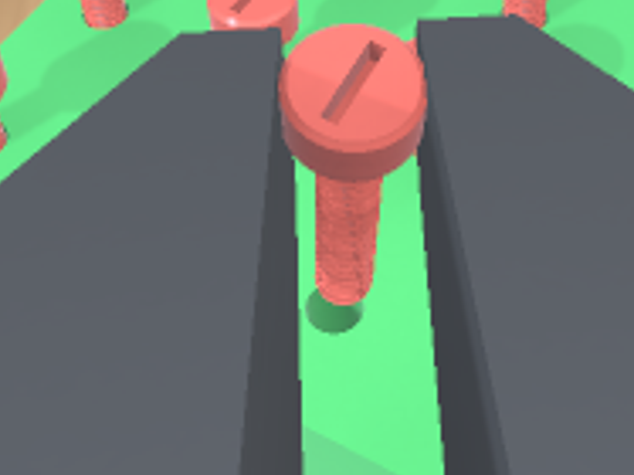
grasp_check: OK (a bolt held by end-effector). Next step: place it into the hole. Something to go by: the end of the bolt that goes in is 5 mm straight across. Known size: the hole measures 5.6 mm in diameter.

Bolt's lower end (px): [343, 279]
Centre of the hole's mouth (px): [334, 307]
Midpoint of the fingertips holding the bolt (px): [352, 102]
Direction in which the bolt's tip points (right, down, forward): [-0.01, 0.54, 0.84]
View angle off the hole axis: 32 degrees
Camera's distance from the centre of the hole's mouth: 11.9 cm
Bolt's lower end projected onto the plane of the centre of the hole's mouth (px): [348, 351]
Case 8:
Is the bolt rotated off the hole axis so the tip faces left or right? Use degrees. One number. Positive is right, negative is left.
-3
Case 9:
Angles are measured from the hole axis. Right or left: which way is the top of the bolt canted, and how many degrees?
Right, 3 degrees
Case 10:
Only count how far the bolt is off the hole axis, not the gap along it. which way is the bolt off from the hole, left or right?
right
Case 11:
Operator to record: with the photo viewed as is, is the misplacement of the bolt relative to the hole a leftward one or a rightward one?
Rightward
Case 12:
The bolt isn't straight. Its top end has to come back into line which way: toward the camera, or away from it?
away
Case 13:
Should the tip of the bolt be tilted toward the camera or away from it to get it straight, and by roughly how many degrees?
Toward the camera, 11°
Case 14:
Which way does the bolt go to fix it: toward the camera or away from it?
Away from the camera, 4.7 mm.
